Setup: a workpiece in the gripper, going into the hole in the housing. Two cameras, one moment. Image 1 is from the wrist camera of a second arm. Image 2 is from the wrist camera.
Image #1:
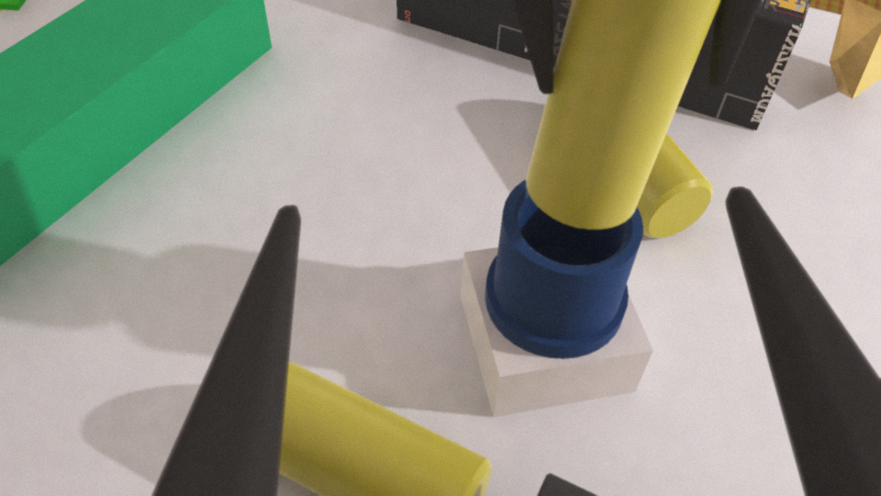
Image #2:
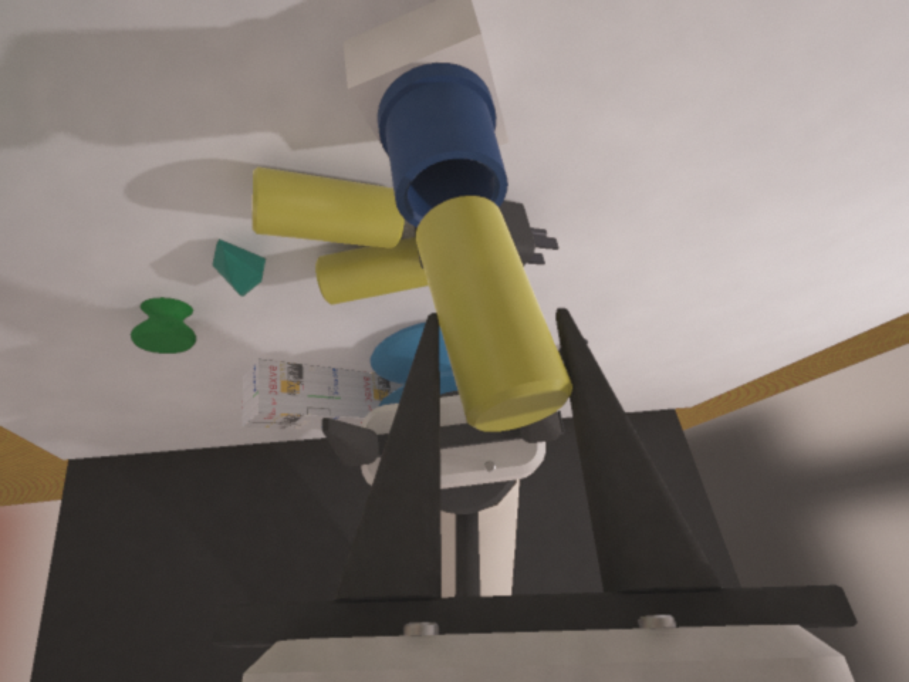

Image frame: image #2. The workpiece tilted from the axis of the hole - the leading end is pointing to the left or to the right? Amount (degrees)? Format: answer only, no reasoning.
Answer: 6° left
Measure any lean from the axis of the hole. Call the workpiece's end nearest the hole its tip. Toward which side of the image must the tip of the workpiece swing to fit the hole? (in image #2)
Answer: Right
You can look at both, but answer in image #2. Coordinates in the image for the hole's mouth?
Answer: [452, 195]
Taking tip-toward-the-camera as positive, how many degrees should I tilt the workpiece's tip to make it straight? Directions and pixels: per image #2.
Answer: 4 degrees
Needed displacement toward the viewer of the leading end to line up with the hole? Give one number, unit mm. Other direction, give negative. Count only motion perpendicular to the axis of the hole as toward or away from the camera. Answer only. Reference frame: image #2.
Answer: 1
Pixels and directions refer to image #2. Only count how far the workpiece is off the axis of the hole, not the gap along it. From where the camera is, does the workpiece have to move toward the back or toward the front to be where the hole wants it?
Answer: front
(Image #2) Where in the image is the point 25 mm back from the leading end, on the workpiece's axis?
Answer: [482, 297]
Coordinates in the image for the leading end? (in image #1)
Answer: [579, 194]
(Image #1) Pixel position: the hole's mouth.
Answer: [572, 219]
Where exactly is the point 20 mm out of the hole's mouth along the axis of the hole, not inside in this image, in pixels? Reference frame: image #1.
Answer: [586, 157]
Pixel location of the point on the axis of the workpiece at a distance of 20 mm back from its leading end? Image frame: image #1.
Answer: [603, 123]
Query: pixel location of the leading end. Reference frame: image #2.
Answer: [458, 226]
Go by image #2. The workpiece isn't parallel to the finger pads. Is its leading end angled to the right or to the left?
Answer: left
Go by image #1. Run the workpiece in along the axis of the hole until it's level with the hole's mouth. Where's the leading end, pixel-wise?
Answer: [572, 224]
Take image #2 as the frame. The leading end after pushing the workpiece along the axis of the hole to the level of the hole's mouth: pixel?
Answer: [452, 199]
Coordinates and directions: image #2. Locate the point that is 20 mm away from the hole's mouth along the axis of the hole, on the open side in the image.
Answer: [464, 252]
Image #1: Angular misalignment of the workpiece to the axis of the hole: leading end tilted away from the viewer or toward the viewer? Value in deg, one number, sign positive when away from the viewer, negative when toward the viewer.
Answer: -6
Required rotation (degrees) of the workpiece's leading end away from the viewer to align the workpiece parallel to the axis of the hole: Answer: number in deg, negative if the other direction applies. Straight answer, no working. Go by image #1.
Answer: 6
